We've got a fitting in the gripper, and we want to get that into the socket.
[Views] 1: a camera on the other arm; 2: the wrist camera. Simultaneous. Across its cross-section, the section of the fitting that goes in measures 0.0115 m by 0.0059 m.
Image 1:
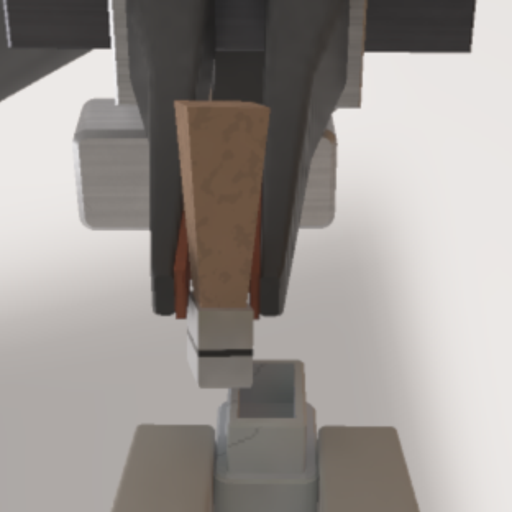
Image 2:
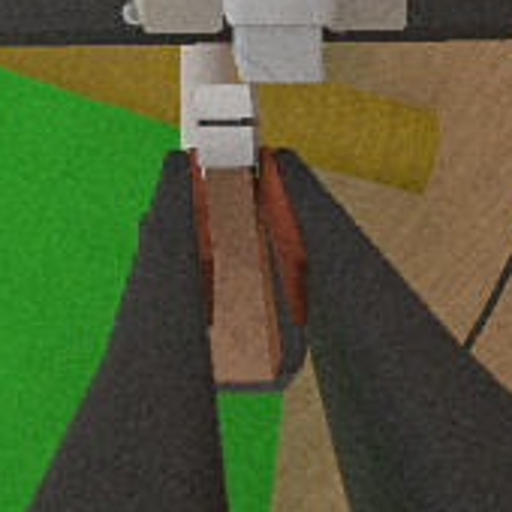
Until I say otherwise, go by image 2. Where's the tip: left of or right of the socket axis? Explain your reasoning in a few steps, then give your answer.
Tip at [228, 86], socket at [276, 70]
Gap along the axis ≈ 1.7 mm
Pushed straight in, it lands at [228, 71]
Its miss has a component of 47.7 px left
Scale that way ≈ 8.9 px/mm
Offset = 47.7 / 8.9 = 5.4 mm
Answer: left
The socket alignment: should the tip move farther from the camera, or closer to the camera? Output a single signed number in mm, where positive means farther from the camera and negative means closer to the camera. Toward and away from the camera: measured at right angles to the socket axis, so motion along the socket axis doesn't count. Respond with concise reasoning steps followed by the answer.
Image 2: tip at [228, 86], socket at [276, 70]
Image 1: tip at [218, 375], socket at [266, 389]
Let g be the gap along the axis, d the offset away from image 2's camera, and s the offset to the right in image 2
s ≈ -5.4 mm
In image 2 it looks 1.8 mm out along the axis: 0.98 g - 0.22 d = 1.8
In image 1 it looks 1.5 mm out along the axis: 0.86 g - 0.51 d + 0.04 s = 1.5
Solving: g = 1.7 mm, d = -0.4 mm
Answer: 0.4
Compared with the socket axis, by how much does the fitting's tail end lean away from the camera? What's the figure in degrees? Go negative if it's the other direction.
-15
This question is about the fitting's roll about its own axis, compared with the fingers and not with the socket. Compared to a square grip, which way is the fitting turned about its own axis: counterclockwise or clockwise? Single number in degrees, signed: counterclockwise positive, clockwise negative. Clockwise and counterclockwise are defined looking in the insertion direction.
9
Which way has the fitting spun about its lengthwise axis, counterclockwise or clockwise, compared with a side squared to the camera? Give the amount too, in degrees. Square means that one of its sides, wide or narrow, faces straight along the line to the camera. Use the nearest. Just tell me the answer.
counterclockwise, 6°
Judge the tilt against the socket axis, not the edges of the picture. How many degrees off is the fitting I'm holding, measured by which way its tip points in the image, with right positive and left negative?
-2°
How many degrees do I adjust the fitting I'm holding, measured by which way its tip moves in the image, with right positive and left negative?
2°
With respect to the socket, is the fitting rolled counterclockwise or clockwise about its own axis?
counterclockwise
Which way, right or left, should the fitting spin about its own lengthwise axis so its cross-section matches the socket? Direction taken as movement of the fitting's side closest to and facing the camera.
right
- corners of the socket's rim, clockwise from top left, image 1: [239, 362], [294, 363], [295, 418], [237, 417]
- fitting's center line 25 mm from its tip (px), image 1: [219, 143]
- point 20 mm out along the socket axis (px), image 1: [268, 221]
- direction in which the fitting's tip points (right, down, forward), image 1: [-0.02, 0.94, 0.33]
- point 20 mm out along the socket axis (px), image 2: [277, 249]
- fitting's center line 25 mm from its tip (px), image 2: [236, 328]
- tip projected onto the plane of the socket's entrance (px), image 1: [218, 388]
